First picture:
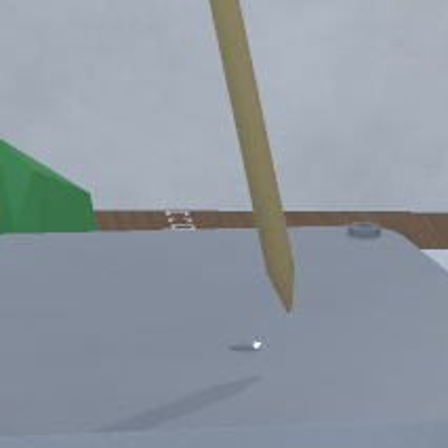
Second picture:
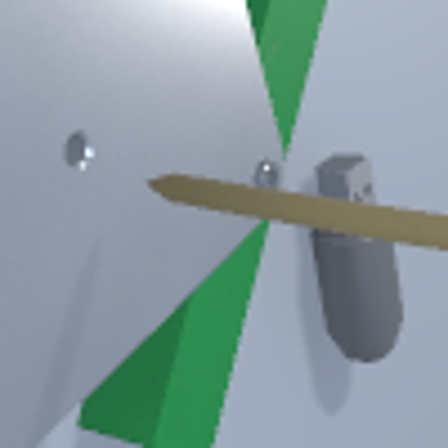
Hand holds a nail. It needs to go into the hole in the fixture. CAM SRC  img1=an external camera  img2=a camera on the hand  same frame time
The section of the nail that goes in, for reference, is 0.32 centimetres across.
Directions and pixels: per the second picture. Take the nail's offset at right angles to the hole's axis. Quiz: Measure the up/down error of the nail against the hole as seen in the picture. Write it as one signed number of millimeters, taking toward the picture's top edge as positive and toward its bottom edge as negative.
-2.3 mm
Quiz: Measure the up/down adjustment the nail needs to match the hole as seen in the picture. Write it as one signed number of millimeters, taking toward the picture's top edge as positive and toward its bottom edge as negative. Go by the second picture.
+2.3 mm
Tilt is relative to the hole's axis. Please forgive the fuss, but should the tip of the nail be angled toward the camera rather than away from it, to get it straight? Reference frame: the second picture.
Yes
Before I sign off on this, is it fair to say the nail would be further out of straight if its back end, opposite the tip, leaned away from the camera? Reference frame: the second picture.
No
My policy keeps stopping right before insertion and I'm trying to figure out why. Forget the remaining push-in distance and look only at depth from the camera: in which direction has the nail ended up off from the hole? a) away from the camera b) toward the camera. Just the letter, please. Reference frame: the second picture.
a
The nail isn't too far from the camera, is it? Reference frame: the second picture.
Yes, it is.
